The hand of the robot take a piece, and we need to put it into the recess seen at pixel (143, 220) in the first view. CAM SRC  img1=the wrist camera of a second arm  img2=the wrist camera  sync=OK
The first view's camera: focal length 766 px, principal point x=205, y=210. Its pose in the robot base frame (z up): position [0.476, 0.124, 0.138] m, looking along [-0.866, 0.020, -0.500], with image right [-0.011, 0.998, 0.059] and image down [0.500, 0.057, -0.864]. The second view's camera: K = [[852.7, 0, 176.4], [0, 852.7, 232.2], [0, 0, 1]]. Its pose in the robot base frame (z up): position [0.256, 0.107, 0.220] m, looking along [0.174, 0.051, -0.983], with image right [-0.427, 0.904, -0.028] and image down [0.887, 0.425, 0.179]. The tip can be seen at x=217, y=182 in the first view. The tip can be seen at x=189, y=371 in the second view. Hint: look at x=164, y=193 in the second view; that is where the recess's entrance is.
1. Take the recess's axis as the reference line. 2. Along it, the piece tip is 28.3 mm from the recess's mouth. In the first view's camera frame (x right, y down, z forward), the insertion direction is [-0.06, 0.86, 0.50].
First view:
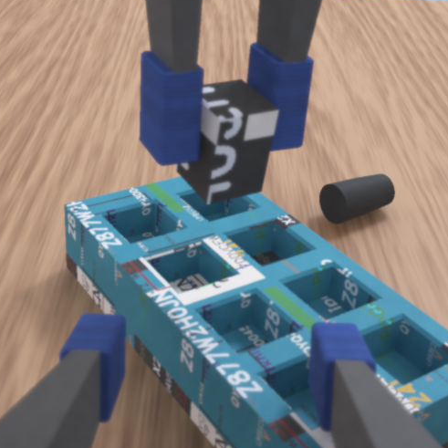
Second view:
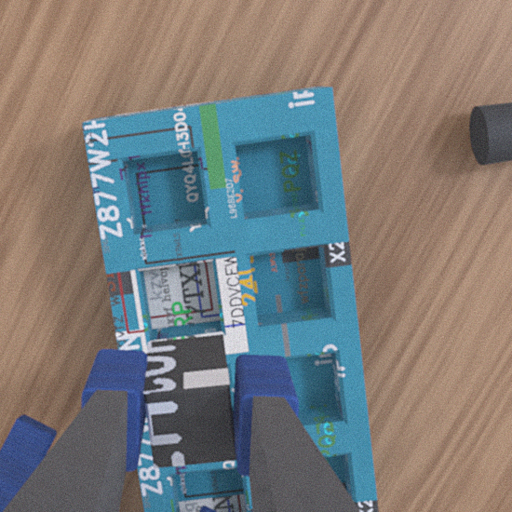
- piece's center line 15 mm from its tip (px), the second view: x=190, y=406
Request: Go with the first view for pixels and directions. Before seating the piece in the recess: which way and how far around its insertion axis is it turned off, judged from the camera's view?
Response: clockwise 2°
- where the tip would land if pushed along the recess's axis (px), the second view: x=191, y=331
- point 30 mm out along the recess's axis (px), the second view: x=158, y=213
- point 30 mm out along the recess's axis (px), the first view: x=145, y=125
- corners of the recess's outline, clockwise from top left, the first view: x=102, y=213, x=154, y=200, x=184, y=226, x=130, y=241
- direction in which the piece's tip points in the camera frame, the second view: [0.00, -0.29, 0.96]
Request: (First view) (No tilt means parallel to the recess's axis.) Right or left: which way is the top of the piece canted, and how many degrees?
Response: Right, 4 degrees
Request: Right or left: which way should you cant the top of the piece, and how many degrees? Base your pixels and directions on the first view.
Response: Left, 4 degrees
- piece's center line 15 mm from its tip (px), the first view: x=226, y=128
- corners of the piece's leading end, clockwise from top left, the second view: x=150, y=342, x=220, y=335, x=227, y=399, x=158, y=406
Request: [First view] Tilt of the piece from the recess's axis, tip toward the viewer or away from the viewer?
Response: away
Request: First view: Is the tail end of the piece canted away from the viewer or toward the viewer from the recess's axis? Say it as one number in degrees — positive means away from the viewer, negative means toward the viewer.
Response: -5
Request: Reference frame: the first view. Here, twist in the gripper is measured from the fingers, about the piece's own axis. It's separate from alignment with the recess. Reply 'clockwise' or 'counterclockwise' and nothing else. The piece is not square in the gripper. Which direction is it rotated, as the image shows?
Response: counterclockwise
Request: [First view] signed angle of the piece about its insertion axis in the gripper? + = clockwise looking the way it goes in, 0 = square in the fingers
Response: -8°
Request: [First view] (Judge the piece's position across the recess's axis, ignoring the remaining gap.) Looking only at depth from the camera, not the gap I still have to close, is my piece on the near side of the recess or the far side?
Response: It's on the near side.
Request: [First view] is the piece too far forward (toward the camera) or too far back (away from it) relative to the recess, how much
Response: too far forward, 27.8 mm
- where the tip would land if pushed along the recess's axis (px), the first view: x=210, y=277
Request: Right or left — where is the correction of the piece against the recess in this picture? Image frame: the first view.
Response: Left
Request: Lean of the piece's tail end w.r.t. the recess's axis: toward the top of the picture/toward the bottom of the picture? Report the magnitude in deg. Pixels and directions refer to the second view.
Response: 6° down
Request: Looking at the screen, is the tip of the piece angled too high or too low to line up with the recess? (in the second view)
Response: Too high
